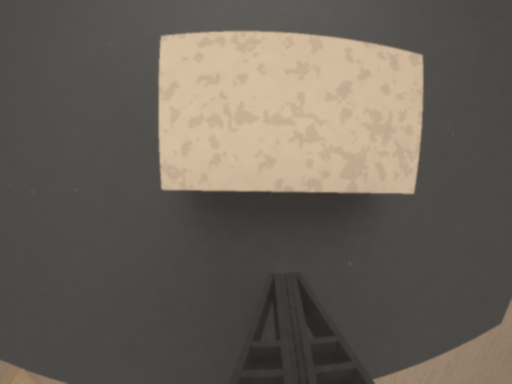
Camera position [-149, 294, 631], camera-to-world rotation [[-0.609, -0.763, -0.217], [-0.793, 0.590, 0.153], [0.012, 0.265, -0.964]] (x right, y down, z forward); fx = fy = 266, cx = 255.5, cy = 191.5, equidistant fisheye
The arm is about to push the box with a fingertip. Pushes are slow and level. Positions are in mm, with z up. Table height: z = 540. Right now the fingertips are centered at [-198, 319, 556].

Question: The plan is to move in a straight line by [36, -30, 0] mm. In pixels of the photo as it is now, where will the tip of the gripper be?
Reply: [295, 146]

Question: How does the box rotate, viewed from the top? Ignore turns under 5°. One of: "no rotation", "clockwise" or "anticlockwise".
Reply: no rotation
